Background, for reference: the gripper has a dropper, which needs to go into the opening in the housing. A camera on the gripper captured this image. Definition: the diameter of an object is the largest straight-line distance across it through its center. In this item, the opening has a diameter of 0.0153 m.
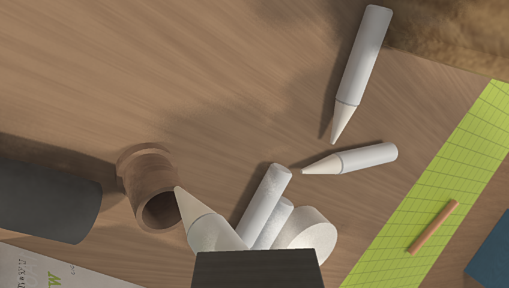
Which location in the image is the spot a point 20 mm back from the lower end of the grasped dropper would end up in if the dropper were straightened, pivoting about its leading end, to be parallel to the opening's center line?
[199, 228]
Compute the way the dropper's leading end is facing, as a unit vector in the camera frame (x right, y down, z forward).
[-0.53, -0.41, 0.74]
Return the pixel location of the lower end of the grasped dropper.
[176, 188]
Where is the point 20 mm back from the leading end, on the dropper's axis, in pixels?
[202, 225]
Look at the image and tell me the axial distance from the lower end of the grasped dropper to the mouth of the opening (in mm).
1 mm
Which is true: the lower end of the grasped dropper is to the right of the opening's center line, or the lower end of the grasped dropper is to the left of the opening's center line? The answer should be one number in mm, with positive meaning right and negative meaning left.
6
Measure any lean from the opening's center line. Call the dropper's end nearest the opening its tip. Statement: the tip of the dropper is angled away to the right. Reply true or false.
false
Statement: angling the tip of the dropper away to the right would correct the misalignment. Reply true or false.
true
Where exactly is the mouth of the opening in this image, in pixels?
[165, 210]
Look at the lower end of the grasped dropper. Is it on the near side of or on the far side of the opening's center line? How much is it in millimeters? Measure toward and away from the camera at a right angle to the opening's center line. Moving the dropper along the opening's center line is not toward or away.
Near side, 7 mm
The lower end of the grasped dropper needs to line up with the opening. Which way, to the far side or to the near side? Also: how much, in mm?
Far side, 7 mm
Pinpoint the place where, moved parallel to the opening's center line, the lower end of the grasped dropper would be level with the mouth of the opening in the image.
[175, 187]
